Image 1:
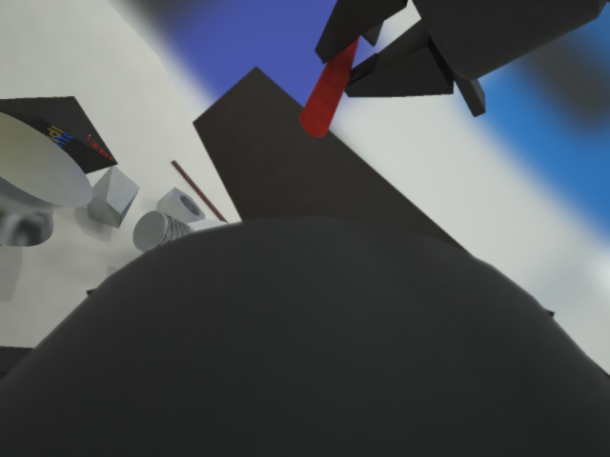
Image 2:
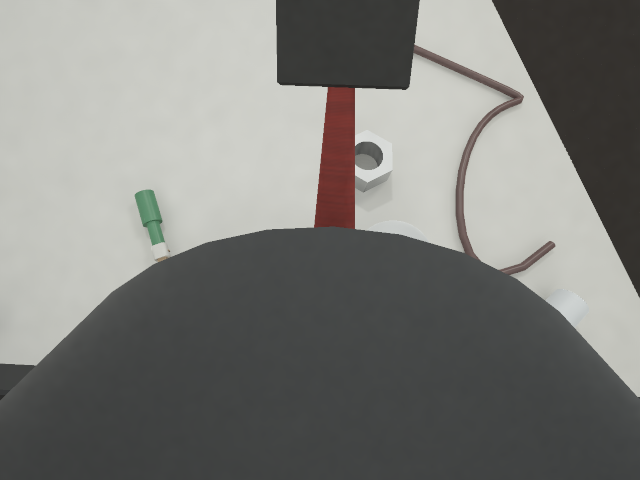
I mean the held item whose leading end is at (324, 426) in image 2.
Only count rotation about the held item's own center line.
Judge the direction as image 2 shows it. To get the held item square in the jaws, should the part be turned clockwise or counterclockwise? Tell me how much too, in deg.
counterclockwise, 13 degrees

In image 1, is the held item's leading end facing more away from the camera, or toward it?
toward
